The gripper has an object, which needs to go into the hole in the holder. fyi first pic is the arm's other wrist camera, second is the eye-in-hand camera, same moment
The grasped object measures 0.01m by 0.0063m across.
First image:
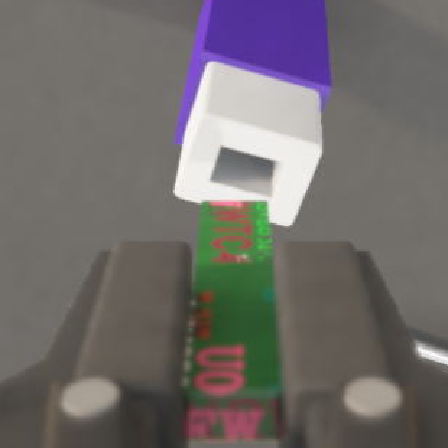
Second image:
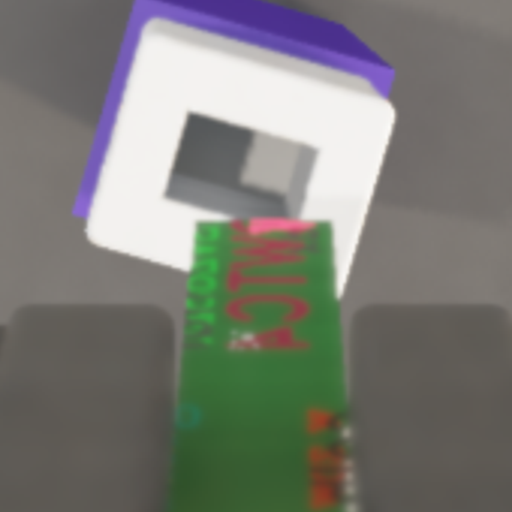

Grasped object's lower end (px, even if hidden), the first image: (235,217)
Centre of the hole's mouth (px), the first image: (247,172)
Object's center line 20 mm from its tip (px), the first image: (234,279)
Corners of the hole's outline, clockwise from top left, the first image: (221,146), (285,163), (272,198), (208,181)
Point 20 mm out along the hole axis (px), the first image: (241,246)
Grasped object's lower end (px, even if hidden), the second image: (263,255)
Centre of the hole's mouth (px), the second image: (240,173)
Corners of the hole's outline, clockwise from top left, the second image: (187,109), (320,147), (293,236), (160,198)
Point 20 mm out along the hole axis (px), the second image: (249,214)
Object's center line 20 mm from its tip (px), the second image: (262,384)
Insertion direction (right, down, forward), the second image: [-0.05, -0.08, 1.00]
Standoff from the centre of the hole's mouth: 17 mm
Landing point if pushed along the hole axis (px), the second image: (254,215)
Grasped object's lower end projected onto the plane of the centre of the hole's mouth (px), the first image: (240,155)
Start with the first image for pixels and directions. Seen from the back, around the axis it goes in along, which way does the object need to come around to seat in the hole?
Clockwise
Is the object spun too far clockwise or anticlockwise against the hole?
anticlockwise
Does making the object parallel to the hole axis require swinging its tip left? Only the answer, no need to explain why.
No
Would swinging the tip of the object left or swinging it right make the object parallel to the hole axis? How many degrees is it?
Right, 2 degrees
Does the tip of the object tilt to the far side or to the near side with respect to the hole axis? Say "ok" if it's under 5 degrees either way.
Far side
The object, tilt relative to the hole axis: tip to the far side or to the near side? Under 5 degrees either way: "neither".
Far side
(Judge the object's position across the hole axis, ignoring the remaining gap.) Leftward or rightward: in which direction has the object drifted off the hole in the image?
Leftward
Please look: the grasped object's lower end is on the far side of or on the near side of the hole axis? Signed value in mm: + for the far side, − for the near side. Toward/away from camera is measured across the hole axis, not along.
-3
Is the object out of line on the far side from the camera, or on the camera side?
On the camera side, 3 mm.
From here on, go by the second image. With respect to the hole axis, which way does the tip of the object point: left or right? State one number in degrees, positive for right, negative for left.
3
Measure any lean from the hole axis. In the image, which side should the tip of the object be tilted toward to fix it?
Left
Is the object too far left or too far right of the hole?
right
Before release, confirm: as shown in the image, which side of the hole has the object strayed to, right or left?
Right
